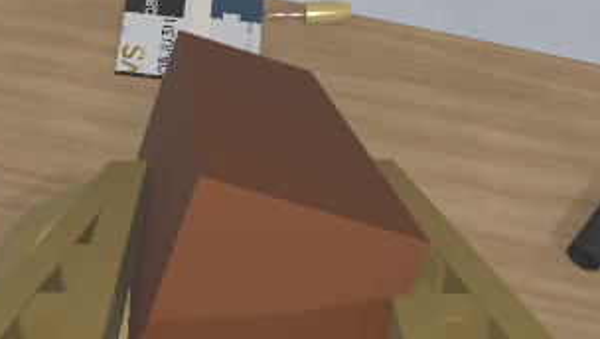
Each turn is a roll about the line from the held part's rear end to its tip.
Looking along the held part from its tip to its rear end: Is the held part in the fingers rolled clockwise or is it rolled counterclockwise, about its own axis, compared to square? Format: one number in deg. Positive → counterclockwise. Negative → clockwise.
20
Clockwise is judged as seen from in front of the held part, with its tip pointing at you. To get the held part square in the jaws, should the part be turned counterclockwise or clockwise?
Clockwise
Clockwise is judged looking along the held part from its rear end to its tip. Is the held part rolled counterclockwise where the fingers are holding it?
No
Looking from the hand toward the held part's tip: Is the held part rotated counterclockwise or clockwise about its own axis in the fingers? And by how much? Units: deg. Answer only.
20° clockwise
